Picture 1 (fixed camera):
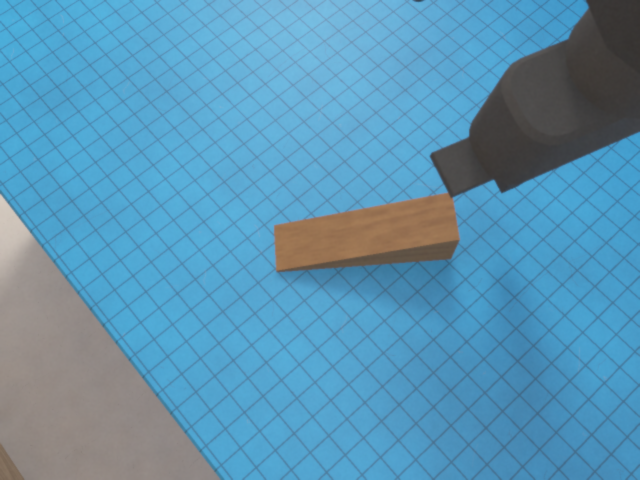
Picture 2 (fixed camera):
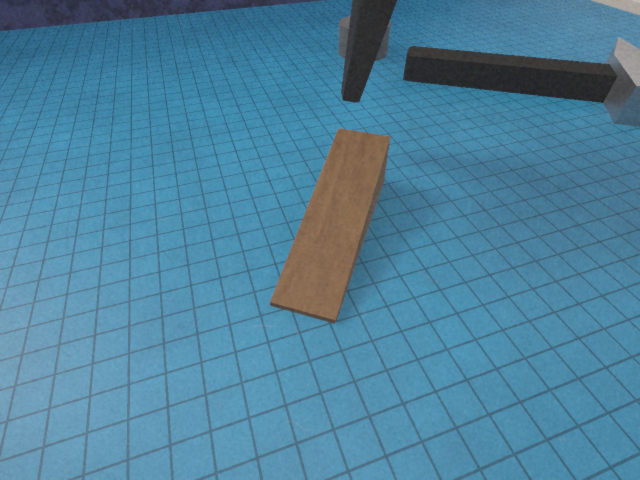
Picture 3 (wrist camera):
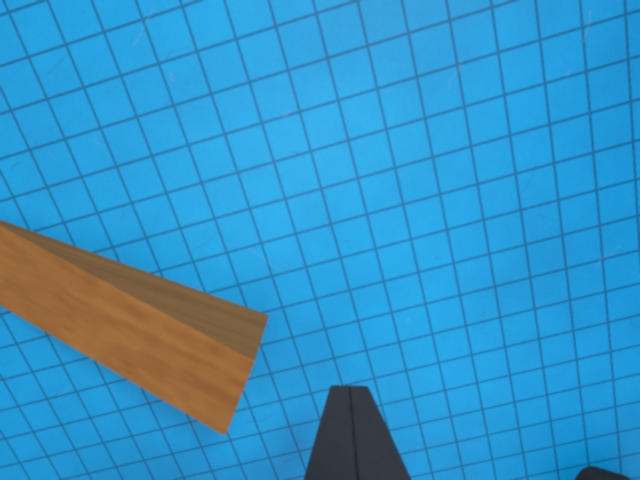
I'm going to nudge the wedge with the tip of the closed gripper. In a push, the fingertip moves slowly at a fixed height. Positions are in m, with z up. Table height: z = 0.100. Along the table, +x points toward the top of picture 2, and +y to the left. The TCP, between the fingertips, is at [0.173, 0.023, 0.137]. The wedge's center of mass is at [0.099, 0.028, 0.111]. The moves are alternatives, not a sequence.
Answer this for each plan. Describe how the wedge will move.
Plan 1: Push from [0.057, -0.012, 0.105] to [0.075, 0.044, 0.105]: It slides, and turns clockwise by about 30° (seen from above).
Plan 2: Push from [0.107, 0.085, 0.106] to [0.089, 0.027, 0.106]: It slides, and turns counterclockwise by about 20° (seen from above).
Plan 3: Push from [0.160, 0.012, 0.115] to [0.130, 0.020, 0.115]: It slides along with almost no turn.
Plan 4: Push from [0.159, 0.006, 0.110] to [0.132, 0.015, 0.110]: It slides along with almost no turn.
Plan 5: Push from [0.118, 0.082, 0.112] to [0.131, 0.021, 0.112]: It slides, and turns clockwise by about 25° (seen from above).
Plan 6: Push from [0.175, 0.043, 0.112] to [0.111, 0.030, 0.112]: It slides, and turns clockwise by about 10° (seen from above).
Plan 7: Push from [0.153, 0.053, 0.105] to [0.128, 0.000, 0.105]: It slides, and turns clockwise by about 40° (seen from above).
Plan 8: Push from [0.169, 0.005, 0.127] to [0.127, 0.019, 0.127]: It slides along with almost no turn.
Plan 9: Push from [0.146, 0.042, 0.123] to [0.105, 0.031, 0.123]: It slides, and turns clockwise by about 15° (seen from above).
